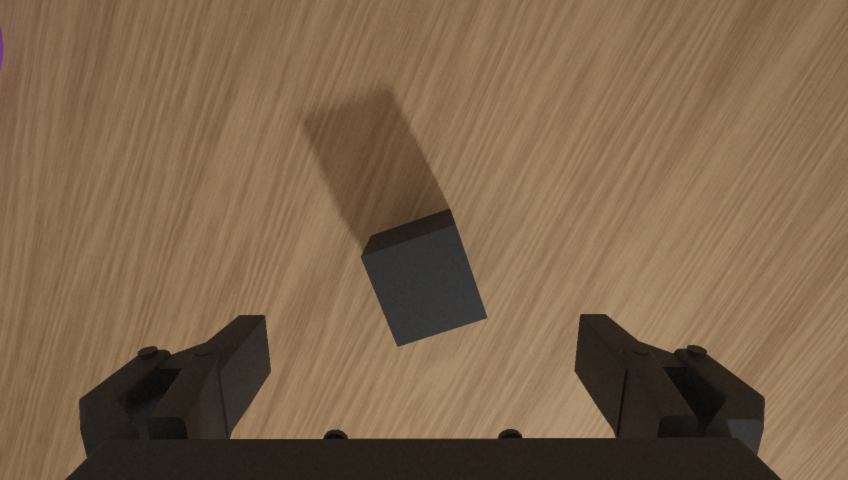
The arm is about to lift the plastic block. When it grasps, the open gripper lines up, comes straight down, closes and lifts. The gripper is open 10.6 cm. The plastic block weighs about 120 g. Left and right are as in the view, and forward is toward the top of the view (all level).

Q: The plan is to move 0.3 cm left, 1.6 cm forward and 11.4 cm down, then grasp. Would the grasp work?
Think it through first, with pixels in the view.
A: Open fingertips: (329, 224) and (506, 224)
Their height above the table: 1.2 cm
Way in: clear.
The fingers overlap it by 3.4 cm from their tips.
Width at the pads: 5.6 cm
Once gripped, the pads press on it about 10° from head-on.
Weight: about 120 g
Center of mass: (425, 273), 2.6 cm horizontally from the middle of where it's gripped
The pads can hold that.
Answer: Yes

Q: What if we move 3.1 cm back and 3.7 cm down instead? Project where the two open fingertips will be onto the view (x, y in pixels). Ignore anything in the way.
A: (304, 365) and (540, 364)

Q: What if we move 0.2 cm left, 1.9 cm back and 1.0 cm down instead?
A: (277, 375) and (557, 375)

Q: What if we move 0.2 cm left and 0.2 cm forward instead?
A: (260, 339) and (570, 338)

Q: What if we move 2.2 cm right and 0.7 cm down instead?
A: (337, 334) and (631, 334)
